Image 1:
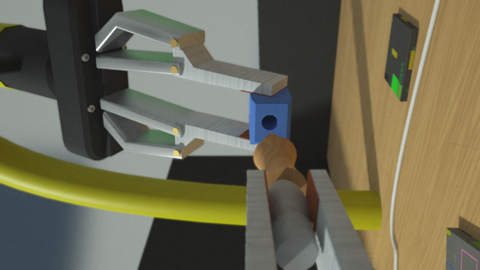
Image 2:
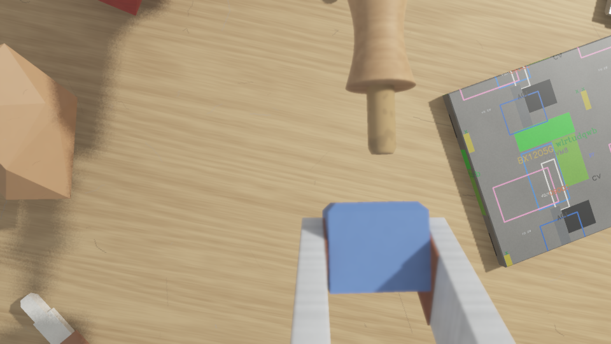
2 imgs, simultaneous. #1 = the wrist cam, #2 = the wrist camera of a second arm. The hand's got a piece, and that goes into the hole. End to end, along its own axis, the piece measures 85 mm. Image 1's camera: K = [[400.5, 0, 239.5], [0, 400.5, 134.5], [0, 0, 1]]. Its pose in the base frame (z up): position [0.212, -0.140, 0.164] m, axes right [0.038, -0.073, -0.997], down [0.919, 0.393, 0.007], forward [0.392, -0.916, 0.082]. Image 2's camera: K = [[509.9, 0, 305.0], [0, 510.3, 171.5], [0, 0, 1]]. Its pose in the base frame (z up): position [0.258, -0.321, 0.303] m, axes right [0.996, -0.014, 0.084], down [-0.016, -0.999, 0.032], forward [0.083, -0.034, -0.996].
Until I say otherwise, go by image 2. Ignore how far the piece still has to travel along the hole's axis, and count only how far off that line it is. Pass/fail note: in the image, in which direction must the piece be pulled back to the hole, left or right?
Left
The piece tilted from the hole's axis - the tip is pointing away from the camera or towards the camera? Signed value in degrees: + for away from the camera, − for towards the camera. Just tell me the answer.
0
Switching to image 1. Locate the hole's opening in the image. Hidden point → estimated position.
(269, 122)
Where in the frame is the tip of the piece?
(271, 139)
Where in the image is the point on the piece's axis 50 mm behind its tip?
(282, 192)
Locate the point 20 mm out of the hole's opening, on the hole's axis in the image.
(273, 138)
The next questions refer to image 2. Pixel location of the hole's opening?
(370, 202)
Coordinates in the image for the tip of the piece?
(382, 153)
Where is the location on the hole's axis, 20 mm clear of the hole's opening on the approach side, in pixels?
(368, 129)
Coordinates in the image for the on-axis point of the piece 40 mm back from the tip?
(378, 11)
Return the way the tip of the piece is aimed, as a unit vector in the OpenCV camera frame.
[0.02, 1.00, -0.05]
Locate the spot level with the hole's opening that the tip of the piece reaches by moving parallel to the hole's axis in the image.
(383, 201)
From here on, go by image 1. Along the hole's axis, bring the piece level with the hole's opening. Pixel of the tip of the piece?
(269, 129)
